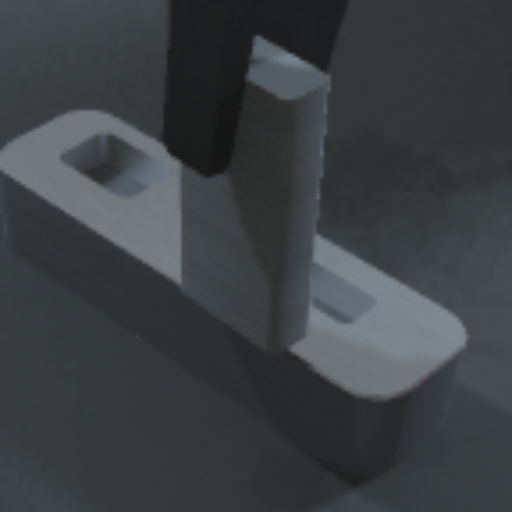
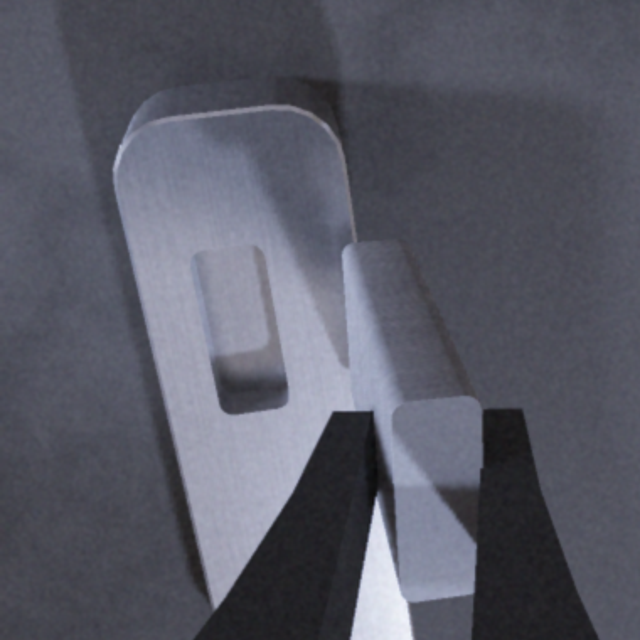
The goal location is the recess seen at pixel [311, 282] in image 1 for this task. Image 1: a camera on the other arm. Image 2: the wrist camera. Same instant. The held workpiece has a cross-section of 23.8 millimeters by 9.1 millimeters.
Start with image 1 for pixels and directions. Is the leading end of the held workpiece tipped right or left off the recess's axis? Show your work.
Leading end at [243, 310]
30 mm back along its center line: [248, 157]
If it were straight, that would be at [257, 155]
The difference has a component of 8.6 px left
At about 6.55 px/mm, that's 8.6 / 6.55 = 1.3 mm
Its rear end leans asin(1.3 / 30) = 2° that way, so its leading end points right
Answer: Right

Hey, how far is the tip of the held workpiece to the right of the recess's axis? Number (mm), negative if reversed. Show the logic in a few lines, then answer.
Leading end at [243, 310], recess at [311, 282]
Gap along the axis ≈ 4.2 mm
Pushed straight in, it lands at [242, 330]
Its miss has a component of 63.5 px left
Scale that way ≈ 5.66 px/mm
Offset = 63.5 / 5.66 = 11.2 mm
Answer: -11.2

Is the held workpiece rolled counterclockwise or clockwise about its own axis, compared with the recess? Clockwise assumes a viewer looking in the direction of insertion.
Clockwise

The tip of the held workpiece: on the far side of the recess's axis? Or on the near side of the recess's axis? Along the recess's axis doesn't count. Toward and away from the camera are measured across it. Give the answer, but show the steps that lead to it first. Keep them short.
Image 1: leading end at [243, 310], recess at [311, 282]
Image 2: leading end at [380, 324], recess at [241, 332]
Let g be the gap along the axis, d the offset away from image 1's camera, and s the offset to the right in image 1
s ≈ -11.2 mm
In image 1 it looks -6.0 mm out along the axis: 0.79 g + 0.61 d + 0.02 s = -6.0
In image 2 it looks 18.2 mm across the axis (right is positive): -0.65 d - 0.76 s = 18.2
Solving: g = 4.2 mm, d = -14.9 mm
Answer: Near side

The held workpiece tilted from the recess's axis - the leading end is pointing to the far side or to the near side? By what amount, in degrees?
1° to the far side
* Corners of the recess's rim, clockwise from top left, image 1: [243, 263], [278, 240], [381, 301], [346, 326]
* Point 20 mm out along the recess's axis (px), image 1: [324, 186]
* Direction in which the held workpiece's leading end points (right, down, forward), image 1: [0.02, 0.61, 0.79]
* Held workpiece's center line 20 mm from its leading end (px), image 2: [402, 389]
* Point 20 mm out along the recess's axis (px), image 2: [238, 395]
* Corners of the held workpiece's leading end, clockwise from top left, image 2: [341, 243], [410, 238], [417, 398], [352, 405]
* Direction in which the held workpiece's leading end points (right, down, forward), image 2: [-0.24, -0.43, 0.87]
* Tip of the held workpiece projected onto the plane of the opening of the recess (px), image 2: [378, 312]

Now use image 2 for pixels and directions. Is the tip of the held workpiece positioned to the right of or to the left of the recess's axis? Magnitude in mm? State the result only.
18.6 mm right

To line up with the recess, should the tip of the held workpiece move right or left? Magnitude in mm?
18.6 mm left
